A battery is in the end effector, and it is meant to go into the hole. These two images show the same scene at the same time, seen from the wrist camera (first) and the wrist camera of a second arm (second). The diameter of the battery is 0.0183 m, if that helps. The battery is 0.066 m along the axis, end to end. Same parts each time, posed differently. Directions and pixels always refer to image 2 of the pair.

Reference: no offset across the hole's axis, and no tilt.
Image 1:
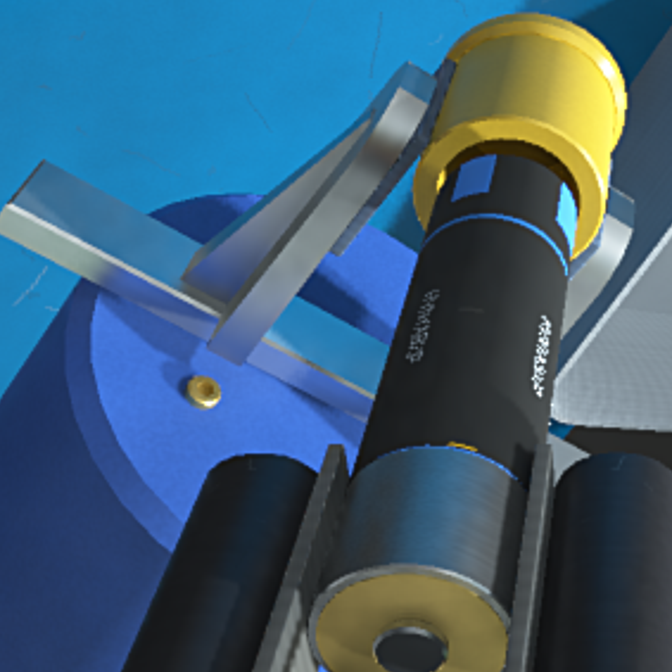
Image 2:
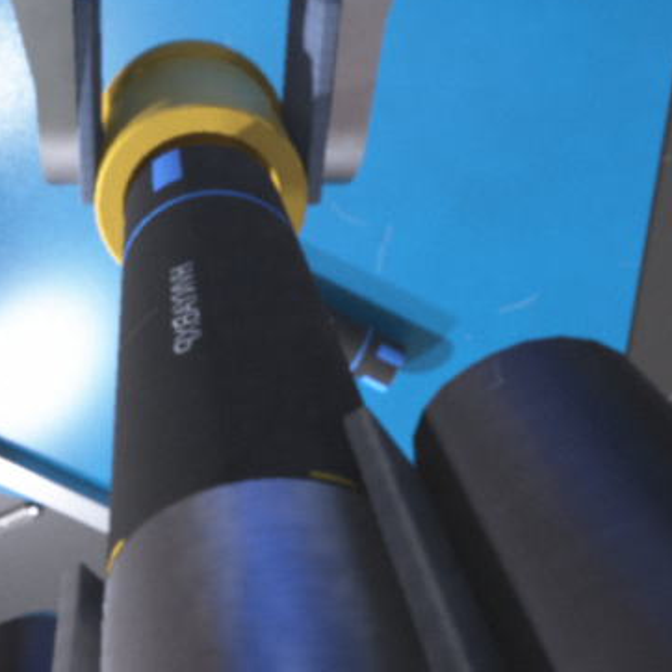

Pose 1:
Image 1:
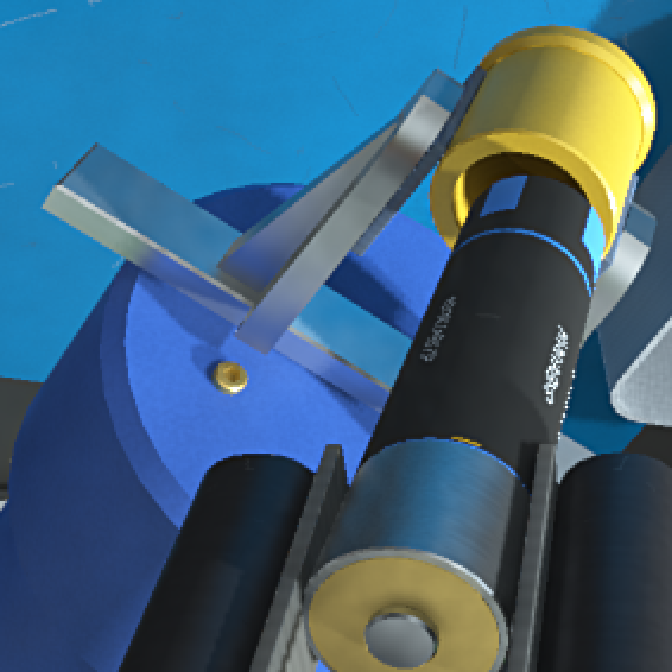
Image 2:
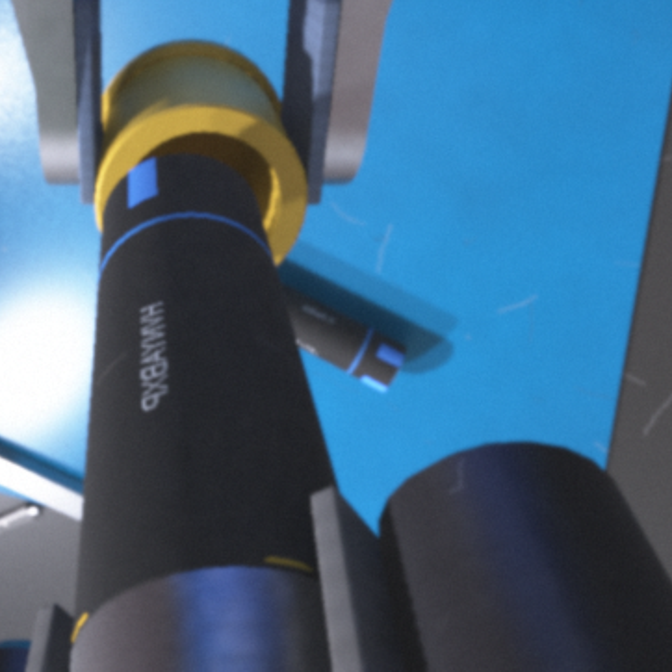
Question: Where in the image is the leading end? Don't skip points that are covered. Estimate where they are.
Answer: [180, 223]

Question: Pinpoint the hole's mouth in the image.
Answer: [201, 207]
